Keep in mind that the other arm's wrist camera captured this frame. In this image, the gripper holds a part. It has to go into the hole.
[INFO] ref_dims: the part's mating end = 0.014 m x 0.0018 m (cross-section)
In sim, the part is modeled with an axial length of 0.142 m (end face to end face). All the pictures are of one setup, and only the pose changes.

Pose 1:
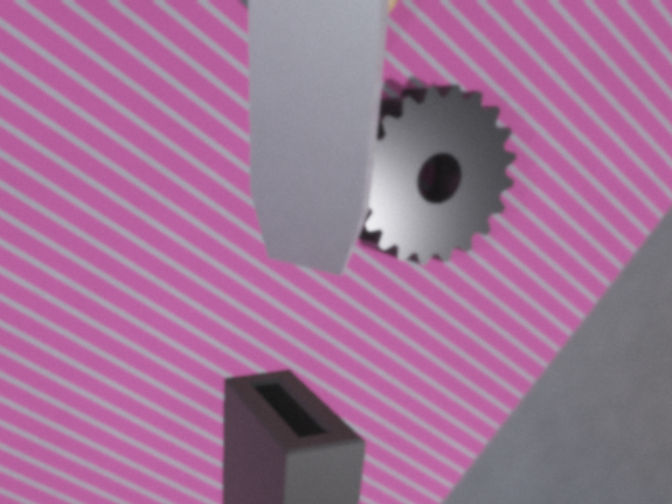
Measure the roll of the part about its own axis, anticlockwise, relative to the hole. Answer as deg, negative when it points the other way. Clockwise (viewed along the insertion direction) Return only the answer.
37
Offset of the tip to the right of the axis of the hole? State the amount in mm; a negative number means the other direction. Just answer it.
1
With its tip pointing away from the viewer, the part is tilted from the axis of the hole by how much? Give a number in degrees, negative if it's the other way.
11

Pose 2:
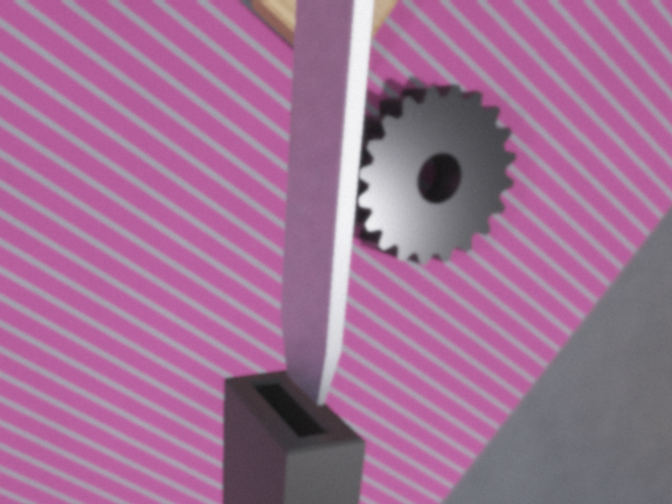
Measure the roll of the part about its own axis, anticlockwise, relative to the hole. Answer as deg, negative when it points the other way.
0
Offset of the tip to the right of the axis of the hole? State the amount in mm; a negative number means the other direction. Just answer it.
2
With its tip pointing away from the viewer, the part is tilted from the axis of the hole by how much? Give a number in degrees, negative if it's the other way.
0

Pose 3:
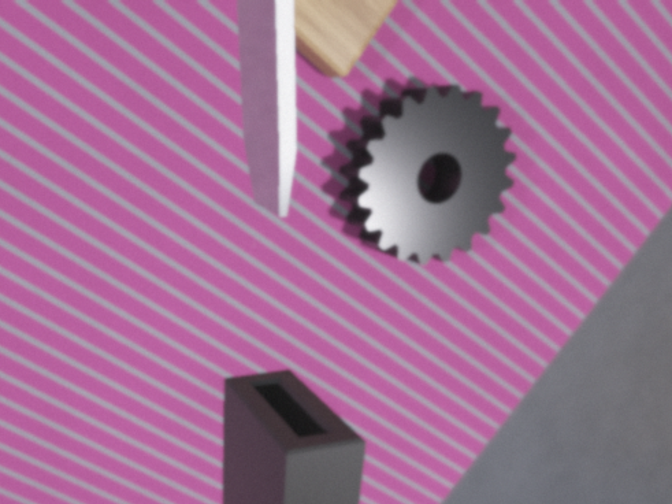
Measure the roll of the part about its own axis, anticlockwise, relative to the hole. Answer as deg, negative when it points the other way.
-3
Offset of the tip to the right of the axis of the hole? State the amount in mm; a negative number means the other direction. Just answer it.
-4
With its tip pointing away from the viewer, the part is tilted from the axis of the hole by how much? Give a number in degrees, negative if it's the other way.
1

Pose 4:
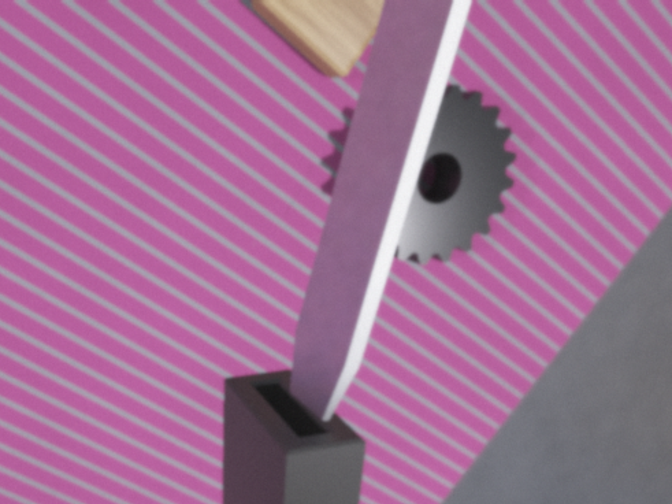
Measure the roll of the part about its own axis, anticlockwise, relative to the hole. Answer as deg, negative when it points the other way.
1
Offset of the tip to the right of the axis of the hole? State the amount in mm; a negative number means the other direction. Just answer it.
3
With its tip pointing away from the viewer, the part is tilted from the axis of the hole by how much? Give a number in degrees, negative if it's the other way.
-9

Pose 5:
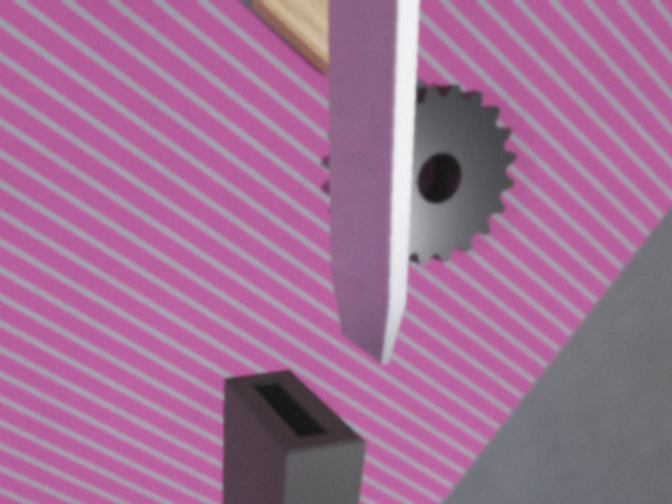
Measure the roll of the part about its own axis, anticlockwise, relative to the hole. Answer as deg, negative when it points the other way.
0
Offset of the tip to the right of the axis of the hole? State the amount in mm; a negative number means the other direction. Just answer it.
9
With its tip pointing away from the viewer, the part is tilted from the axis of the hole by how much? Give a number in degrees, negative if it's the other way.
3

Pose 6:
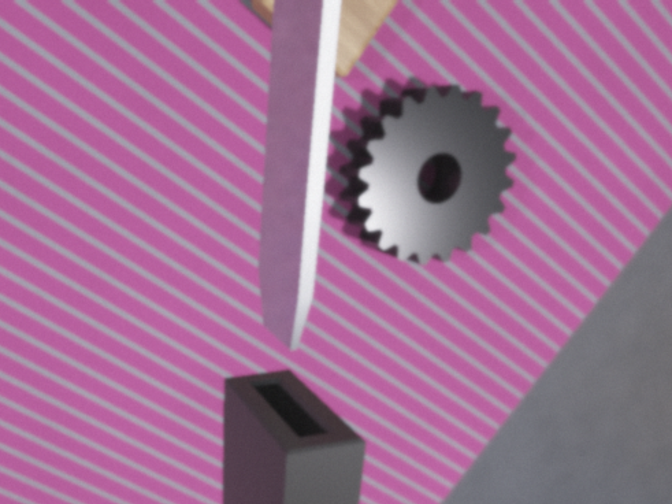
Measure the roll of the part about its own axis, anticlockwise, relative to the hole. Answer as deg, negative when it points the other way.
0
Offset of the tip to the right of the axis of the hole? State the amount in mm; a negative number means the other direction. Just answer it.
-2

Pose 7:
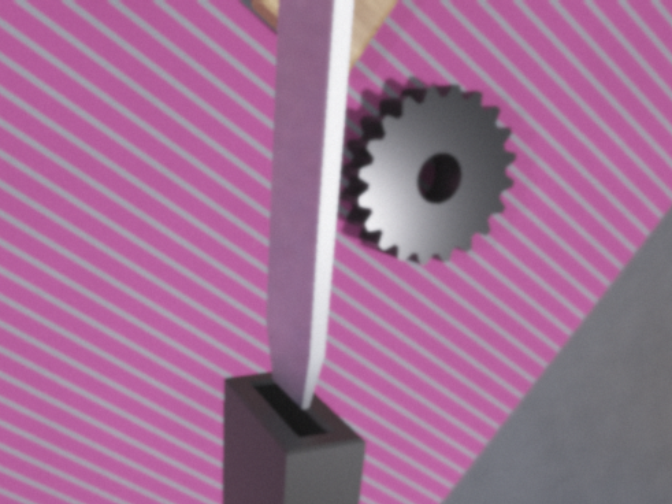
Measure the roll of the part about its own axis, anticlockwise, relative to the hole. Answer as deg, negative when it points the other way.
0
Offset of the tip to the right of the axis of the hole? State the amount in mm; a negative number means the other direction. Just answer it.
0
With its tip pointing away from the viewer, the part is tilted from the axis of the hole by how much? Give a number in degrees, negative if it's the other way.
0

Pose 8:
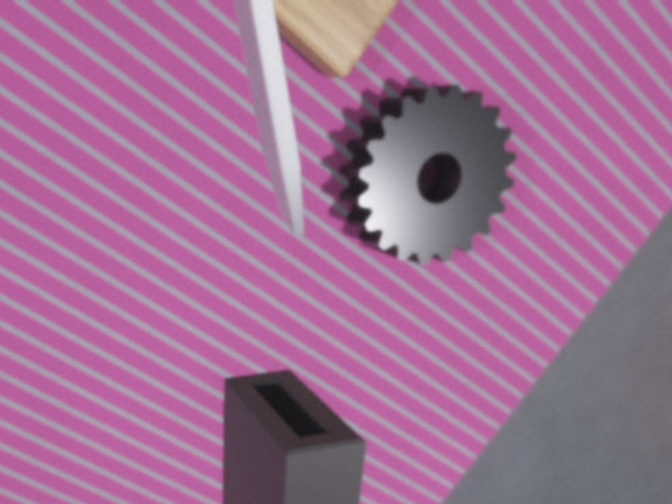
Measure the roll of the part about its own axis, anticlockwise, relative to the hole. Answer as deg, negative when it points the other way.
-13
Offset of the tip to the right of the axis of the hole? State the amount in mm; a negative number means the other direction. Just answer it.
-1
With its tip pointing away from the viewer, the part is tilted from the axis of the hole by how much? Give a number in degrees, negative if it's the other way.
5
